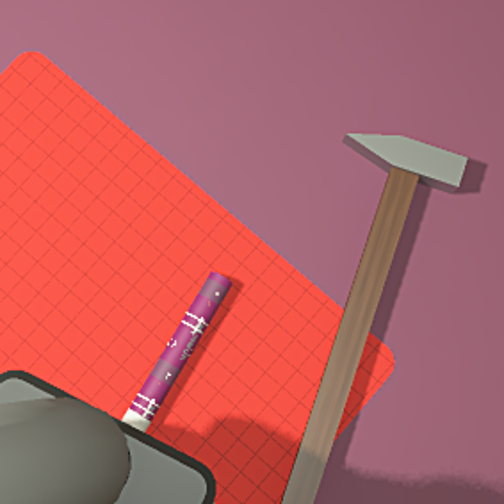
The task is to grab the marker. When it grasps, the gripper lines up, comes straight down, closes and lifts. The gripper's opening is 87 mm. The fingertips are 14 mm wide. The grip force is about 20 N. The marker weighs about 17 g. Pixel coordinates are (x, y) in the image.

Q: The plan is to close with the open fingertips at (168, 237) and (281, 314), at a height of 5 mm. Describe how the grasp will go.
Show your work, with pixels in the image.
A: Way in: clear.
The fingers overlap it by 11 mm from their tips.
Width at the pads: 15 mm
Once gripped, the pads press on it head-on.
Weight: about 17 g
Center of mass: (164, 373), 69 mm horizontally from the middle of where it's gripped
The pads can hold that.
Answer: It's held firmly, and lifts cleanly.
